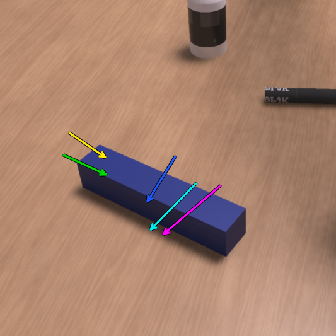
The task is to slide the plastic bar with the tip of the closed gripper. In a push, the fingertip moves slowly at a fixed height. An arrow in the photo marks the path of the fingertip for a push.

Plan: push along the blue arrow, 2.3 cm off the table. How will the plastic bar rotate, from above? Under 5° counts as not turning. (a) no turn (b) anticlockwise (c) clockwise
b
